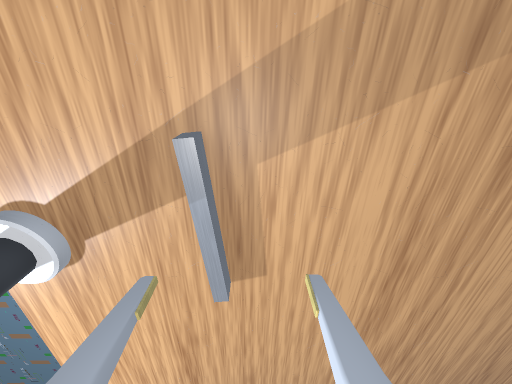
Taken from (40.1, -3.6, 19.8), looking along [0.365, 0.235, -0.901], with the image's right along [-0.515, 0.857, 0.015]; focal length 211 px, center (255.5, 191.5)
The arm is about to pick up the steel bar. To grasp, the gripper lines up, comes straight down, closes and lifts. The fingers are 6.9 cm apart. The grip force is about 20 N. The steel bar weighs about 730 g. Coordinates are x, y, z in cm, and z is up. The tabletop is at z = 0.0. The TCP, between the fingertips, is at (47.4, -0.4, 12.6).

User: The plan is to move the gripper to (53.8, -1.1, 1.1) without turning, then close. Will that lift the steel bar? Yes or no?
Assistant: Yes
